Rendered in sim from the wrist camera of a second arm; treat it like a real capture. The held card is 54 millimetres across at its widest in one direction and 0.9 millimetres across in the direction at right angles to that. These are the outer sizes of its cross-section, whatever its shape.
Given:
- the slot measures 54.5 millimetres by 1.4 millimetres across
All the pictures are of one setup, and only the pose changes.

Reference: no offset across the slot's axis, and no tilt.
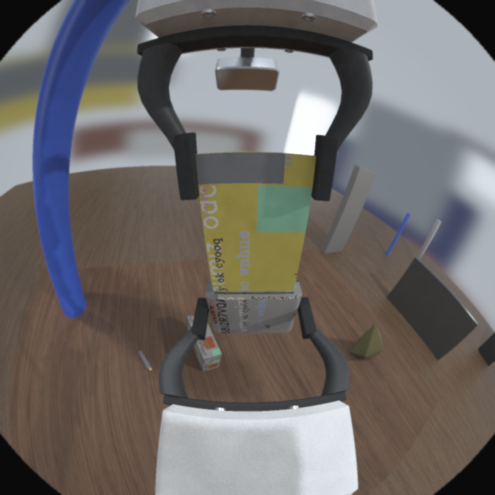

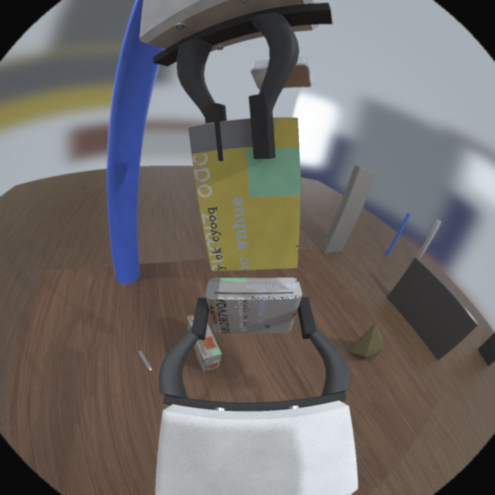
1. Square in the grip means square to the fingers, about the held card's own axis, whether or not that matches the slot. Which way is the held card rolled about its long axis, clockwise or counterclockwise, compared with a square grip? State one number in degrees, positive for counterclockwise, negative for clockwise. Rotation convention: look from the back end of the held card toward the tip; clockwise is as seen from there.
21

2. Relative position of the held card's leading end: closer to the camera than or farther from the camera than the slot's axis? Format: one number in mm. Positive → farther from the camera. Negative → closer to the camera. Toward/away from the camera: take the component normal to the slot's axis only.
3
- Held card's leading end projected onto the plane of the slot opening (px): (253, 289)
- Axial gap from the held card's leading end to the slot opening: 18 mm

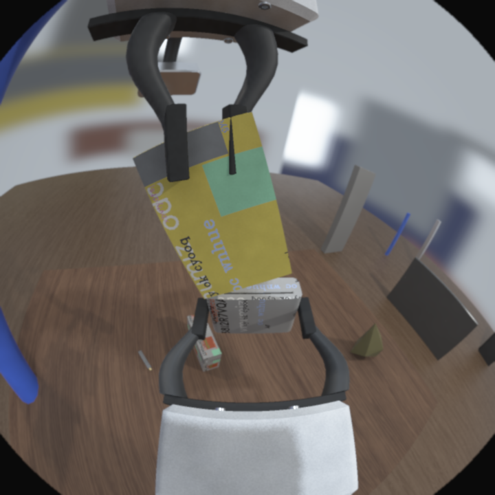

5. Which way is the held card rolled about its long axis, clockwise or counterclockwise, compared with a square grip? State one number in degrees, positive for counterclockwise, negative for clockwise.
-21

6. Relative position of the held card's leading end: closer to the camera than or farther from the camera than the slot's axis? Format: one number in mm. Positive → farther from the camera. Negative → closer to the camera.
-9
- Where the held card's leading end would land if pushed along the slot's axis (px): (247, 303)
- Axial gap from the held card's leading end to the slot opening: 16 mm

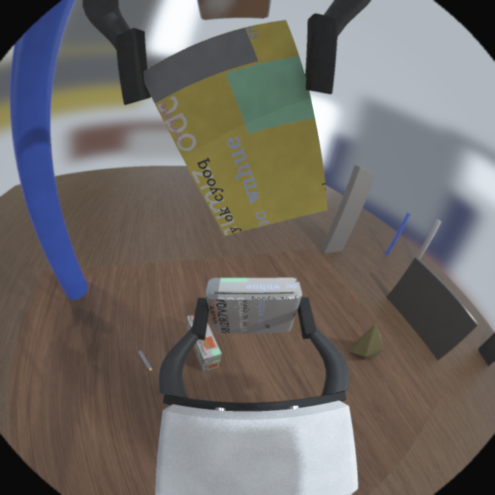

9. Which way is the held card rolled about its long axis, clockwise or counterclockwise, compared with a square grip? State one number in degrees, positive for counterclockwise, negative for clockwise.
2

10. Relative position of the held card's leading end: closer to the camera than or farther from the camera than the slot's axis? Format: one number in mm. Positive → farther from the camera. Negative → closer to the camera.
-1
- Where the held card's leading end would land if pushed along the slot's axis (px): (268, 295)
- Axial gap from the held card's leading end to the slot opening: 54 mm

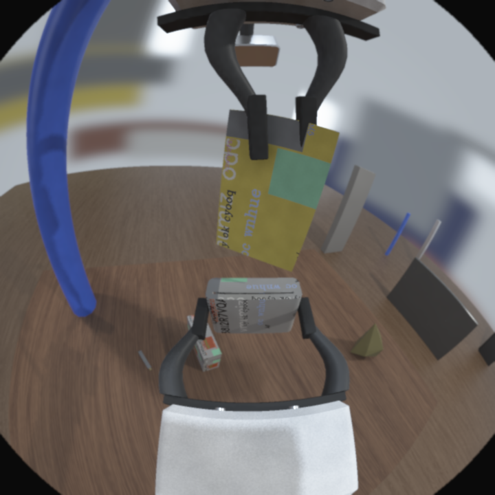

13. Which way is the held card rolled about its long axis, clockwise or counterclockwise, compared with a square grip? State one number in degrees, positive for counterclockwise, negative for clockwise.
-24

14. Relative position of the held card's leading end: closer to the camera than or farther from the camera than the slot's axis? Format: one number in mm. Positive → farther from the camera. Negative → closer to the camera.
13
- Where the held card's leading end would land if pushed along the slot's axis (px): (252, 279)
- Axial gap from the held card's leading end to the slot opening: 20 mm

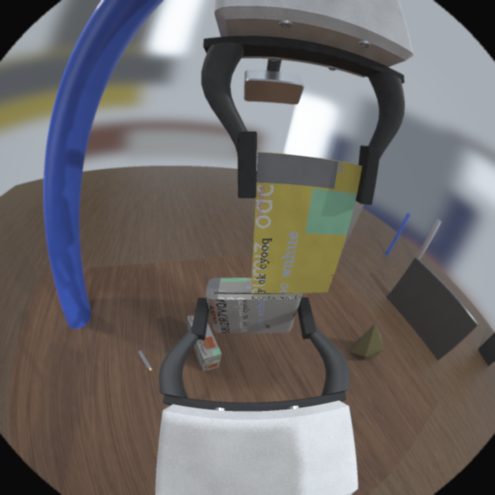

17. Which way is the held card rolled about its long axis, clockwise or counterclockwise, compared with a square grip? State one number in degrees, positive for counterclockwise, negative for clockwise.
0
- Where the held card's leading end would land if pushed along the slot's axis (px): (290, 293)
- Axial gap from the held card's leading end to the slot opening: 1 mm

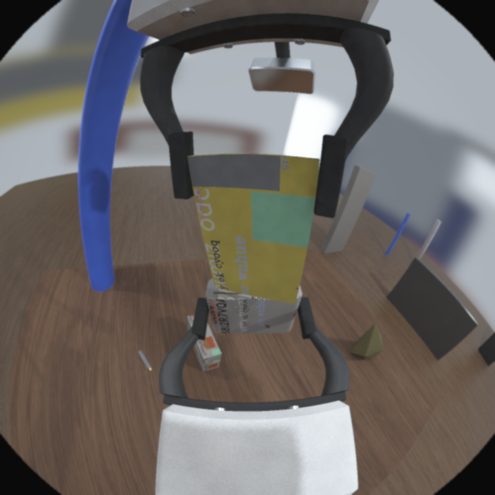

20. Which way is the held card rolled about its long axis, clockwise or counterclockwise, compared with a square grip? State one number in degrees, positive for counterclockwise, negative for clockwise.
0

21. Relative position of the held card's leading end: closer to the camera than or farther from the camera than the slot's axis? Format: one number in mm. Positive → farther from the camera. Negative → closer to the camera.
-5
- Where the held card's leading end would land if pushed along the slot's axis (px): (253, 298)
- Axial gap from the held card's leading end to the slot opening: 3 mm

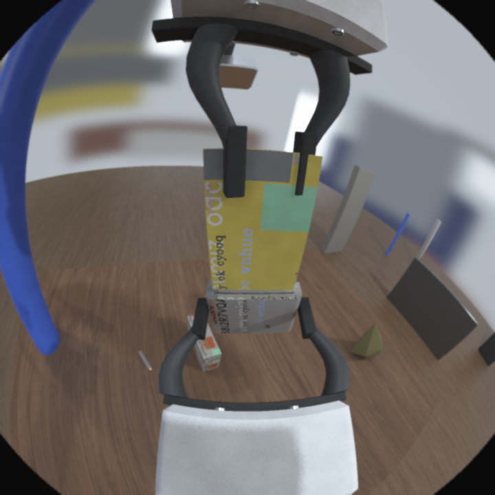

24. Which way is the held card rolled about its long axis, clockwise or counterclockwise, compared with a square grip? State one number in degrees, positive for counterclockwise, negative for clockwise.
-14

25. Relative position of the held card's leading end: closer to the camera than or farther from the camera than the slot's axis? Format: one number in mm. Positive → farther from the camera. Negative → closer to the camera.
0
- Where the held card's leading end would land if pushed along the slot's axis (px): (253, 292)
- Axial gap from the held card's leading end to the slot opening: 3 mm
